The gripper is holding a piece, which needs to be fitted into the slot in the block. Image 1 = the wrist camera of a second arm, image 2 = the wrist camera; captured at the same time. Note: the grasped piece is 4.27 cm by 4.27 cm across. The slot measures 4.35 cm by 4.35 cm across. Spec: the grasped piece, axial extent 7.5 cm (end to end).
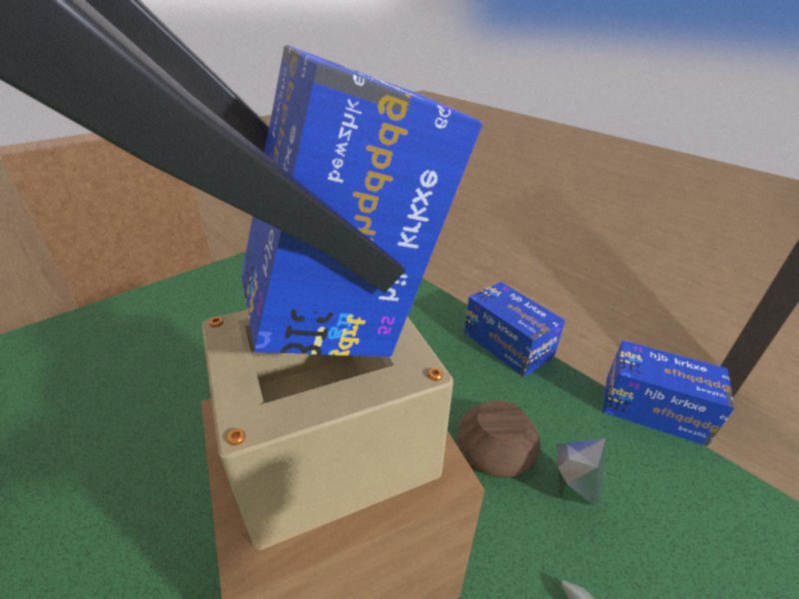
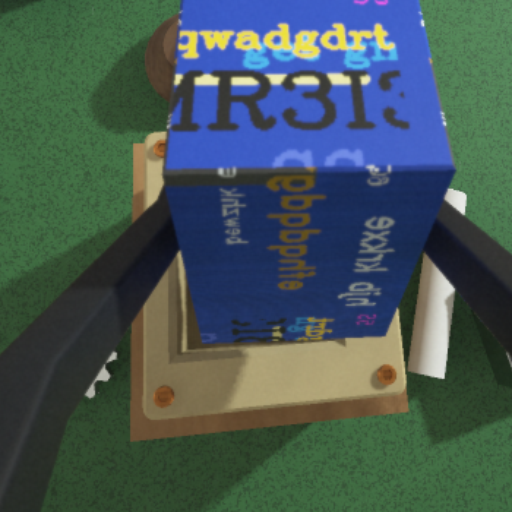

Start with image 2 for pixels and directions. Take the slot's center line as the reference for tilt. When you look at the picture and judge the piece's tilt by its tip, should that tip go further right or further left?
The tip should go further left.
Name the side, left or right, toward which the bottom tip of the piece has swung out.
right
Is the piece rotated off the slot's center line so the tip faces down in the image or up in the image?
down
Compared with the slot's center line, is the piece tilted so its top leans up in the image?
yes
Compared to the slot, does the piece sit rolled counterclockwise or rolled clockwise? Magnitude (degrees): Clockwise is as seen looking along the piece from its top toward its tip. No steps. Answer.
clockwise, 3°
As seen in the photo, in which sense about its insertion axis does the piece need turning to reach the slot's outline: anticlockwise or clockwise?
anticlockwise
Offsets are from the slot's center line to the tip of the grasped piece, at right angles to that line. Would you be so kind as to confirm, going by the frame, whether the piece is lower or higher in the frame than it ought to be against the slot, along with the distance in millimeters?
Higher, 0.8 mm
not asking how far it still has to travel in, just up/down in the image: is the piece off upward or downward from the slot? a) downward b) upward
b
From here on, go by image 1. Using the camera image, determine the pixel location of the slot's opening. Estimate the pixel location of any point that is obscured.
(311, 341)
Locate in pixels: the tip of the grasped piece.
(313, 316)
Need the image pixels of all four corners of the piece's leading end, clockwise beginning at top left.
(242, 279), (353, 291), (388, 356), (256, 352)
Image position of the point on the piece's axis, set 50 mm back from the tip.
(353, 172)
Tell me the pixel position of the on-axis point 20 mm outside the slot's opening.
(305, 298)
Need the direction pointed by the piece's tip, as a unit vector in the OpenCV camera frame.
[-0.32, 0.84, 0.44]
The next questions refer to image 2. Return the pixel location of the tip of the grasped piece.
(292, 256)
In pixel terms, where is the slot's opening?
(254, 265)
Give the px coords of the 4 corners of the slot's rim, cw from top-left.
(174, 192), (325, 183), (338, 340), (176, 355)
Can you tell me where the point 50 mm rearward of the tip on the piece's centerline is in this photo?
(299, 145)
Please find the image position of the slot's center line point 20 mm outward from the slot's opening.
(255, 258)
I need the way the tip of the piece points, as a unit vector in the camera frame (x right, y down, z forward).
[-0.07, 0.62, 0.78]
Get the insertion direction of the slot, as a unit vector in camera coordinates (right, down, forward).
[-0.11, 0.32, 0.94]
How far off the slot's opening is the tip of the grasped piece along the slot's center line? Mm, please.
18.7 mm
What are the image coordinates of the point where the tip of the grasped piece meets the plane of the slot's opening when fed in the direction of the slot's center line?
(287, 262)
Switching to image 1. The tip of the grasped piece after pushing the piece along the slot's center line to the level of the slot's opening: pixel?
(318, 357)
